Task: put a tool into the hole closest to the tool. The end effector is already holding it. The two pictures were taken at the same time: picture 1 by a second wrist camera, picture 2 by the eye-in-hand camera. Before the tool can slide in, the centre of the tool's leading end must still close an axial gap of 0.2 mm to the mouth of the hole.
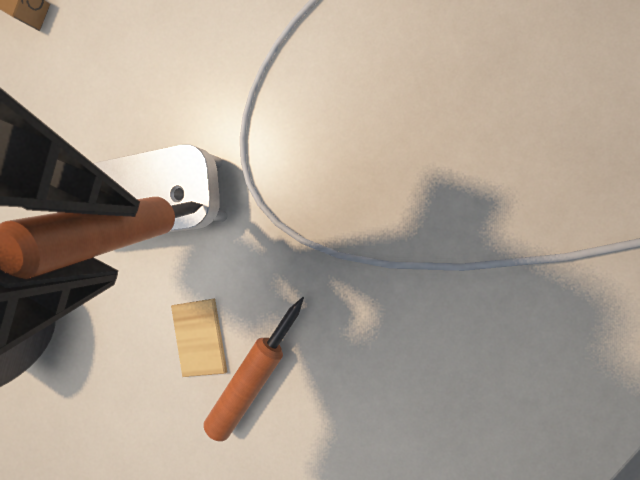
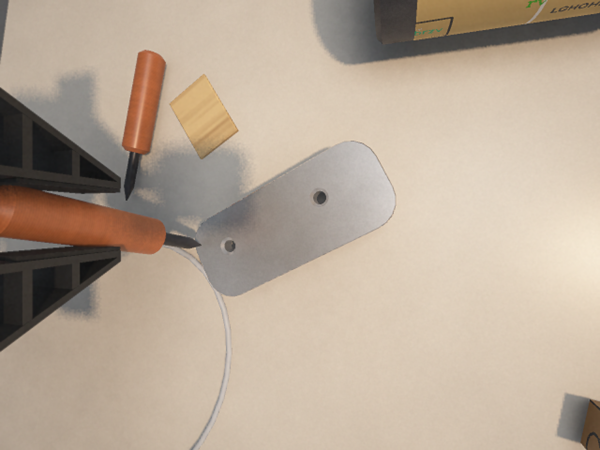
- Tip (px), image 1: (202, 204)
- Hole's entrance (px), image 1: (177, 193)
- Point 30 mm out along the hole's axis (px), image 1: (119, 184)
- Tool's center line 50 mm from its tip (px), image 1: (105, 228)
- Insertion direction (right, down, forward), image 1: [0.29, 0.00, 0.96]
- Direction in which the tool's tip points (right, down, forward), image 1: [0.25, -0.22, 0.94]
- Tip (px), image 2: (200, 245)
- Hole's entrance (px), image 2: (228, 246)
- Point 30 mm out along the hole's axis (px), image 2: (186, 252)
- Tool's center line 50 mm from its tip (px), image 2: (93, 226)
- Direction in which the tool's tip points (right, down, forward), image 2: [0.40, 0.19, 0.90]
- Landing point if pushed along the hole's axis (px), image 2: (201, 245)
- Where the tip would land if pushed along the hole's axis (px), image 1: (202, 204)
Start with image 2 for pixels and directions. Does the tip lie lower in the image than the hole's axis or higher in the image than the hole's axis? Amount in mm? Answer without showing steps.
Higher, 2.2 mm
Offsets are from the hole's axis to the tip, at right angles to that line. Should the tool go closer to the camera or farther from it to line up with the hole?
Closer
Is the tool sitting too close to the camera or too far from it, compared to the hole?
Too far
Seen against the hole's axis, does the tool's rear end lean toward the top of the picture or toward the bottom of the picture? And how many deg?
Up, 11.7 degrees
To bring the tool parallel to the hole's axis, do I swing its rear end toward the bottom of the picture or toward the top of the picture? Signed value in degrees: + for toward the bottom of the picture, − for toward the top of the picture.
+11.7
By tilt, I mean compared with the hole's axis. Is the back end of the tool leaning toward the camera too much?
No
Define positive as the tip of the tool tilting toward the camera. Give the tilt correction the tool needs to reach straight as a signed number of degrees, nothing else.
-4.9
